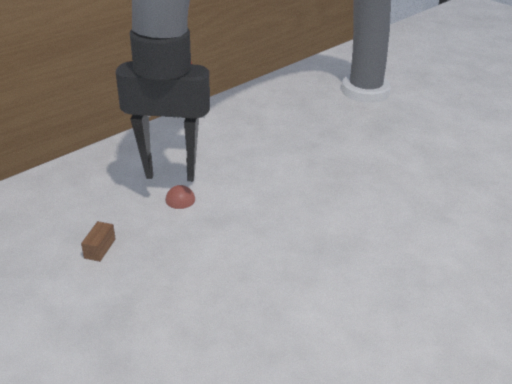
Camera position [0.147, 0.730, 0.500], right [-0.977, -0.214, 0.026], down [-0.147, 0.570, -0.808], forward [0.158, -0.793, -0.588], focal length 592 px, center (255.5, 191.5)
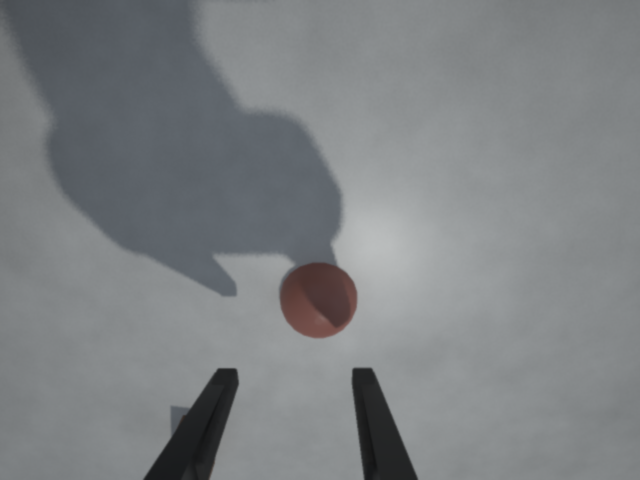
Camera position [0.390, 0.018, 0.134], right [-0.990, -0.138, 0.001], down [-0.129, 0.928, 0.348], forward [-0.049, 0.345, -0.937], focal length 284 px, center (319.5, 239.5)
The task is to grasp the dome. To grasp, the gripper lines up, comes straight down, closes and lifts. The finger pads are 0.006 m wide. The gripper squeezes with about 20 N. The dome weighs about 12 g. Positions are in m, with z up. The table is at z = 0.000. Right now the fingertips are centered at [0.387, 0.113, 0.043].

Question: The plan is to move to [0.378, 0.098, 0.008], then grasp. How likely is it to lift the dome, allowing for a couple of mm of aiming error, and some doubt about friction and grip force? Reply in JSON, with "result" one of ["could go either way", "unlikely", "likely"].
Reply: {"result": "could go either way"}

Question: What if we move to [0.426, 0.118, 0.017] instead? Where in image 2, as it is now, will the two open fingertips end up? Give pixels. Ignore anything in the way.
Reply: [175, 334] and [268, 334]

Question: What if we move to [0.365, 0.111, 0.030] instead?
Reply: [295, 354] and [396, 354]

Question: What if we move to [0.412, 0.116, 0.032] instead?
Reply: [190, 356] and [294, 356]
